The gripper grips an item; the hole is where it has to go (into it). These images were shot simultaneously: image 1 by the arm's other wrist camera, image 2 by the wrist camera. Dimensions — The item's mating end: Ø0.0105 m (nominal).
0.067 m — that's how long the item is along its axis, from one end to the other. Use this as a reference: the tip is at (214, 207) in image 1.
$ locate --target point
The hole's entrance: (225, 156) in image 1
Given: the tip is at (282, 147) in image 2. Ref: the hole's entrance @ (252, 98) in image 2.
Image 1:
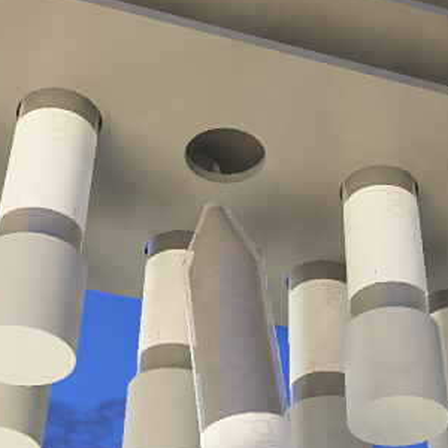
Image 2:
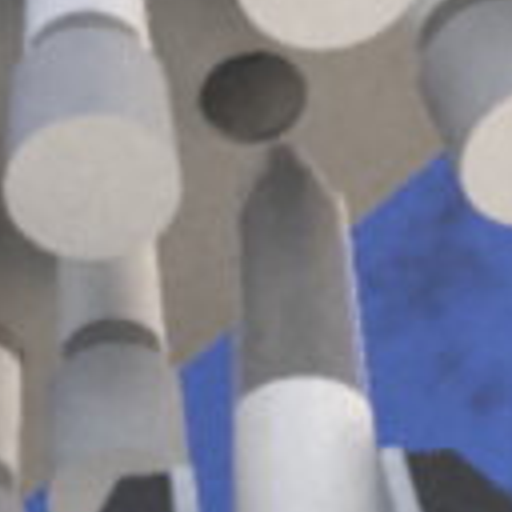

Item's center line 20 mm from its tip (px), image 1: (232, 336)
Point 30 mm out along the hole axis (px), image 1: (219, 336)
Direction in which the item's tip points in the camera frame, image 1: [-0.14, -0.80, 0.59]
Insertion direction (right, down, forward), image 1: [0.00, -0.78, 0.63]
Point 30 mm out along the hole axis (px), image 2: (299, 282)
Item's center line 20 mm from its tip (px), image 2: (293, 297)
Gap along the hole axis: 10 mm
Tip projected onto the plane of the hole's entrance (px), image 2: (267, 93)
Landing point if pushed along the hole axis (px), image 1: (216, 150)
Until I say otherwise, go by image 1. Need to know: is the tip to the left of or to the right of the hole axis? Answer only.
Left
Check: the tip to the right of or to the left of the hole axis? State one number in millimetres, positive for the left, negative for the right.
1
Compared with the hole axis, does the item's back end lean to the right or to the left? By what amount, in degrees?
8° right
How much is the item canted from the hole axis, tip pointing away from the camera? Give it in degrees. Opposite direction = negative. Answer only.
-2
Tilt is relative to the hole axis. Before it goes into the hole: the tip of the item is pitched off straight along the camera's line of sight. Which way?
Toward the lens
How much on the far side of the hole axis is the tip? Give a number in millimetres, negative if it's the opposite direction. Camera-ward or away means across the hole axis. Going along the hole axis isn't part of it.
-1
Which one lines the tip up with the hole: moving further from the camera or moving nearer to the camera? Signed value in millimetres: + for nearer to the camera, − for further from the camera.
-1
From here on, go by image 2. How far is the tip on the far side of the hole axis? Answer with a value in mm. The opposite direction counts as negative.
0
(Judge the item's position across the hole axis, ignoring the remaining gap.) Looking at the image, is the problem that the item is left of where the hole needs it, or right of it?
It's right of it.
